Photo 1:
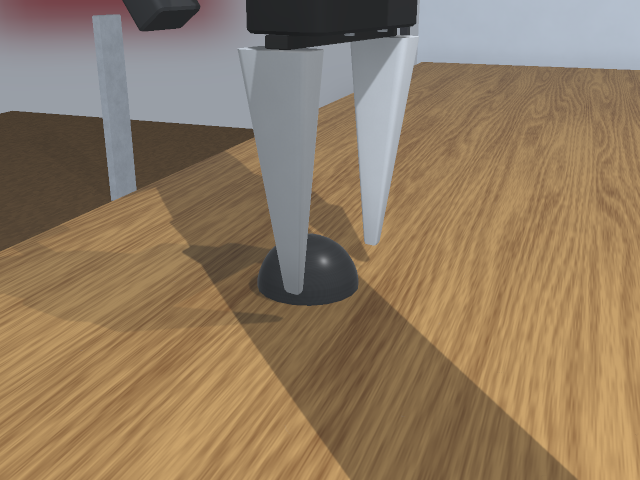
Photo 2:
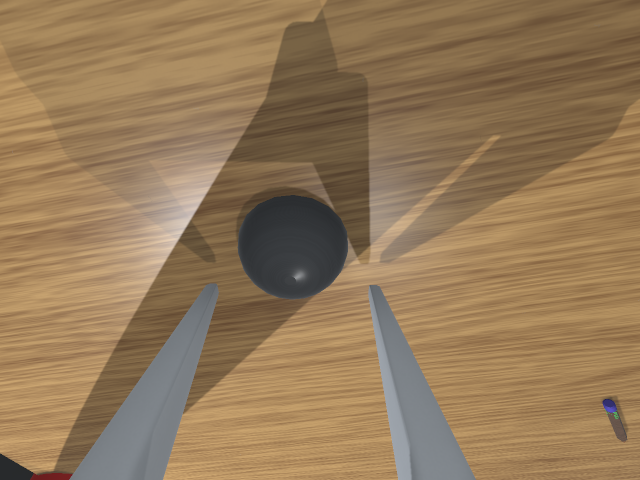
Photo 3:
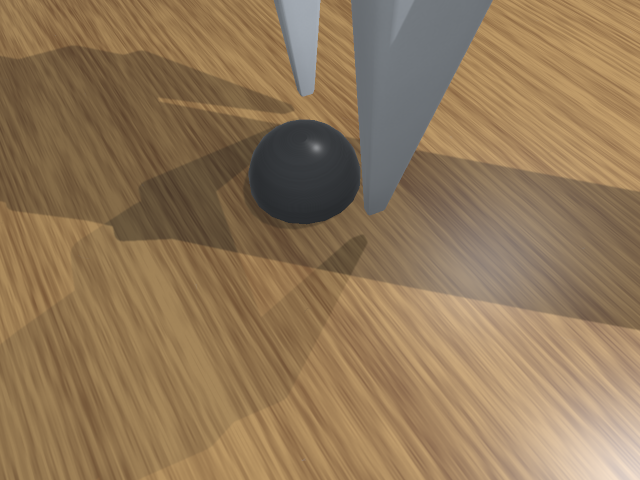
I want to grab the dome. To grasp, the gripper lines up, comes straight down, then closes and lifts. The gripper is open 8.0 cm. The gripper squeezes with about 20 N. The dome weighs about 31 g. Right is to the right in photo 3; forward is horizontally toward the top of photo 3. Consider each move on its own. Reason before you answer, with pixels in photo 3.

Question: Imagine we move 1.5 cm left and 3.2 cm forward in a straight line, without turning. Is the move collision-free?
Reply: Path of the gripper's tip: (336, 145) to (308, 101)
Height above the table: 1.5 cm to 1.5 cm
After 2.0 cm, a finger hits the dome at (346, 176).
Answer: No.

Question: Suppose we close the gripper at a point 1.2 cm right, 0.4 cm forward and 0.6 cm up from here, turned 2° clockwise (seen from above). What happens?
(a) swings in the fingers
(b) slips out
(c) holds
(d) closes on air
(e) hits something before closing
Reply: Open fingertips: (331, 79) and (395, 190)
Their height above the table: 2.1 cm
Way in: clear.
Between the pads: nothing. They close 0.7 cm to the side of it.
Answer: d
